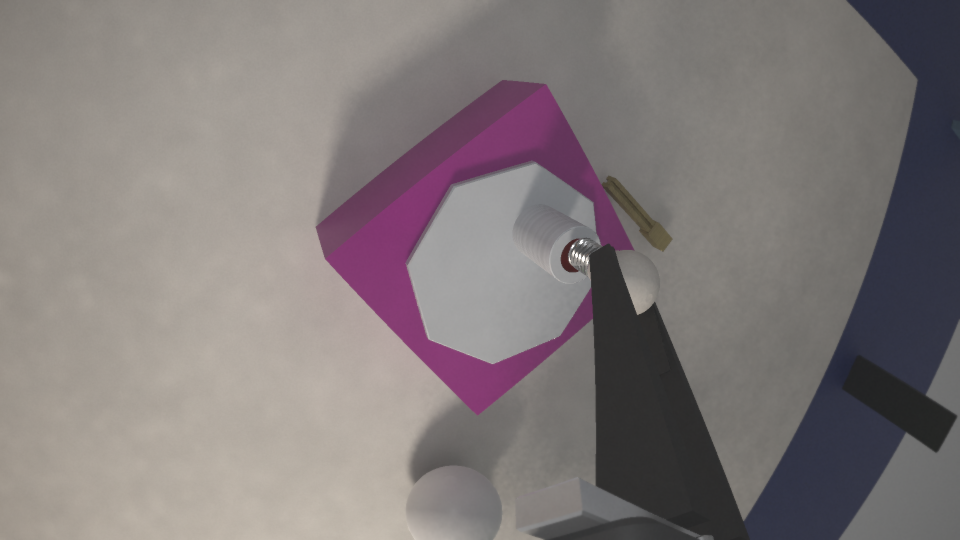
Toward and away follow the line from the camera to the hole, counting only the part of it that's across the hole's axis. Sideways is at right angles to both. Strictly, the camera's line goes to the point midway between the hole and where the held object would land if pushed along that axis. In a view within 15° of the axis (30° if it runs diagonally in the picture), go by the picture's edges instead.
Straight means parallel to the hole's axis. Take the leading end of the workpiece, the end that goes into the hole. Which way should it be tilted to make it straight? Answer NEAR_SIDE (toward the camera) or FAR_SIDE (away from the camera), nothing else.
FAR_SIDE
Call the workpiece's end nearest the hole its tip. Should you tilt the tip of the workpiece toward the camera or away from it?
away
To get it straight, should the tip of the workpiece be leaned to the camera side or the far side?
Lean it 6° to the far side.
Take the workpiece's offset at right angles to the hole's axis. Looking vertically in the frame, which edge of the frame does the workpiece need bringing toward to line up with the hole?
The bottom edge
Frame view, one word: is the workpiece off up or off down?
up
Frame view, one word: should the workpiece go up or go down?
down
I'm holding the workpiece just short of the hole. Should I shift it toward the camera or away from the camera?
I should shift it away from the camera.
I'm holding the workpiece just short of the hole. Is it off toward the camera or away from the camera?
It's off toward the camera.
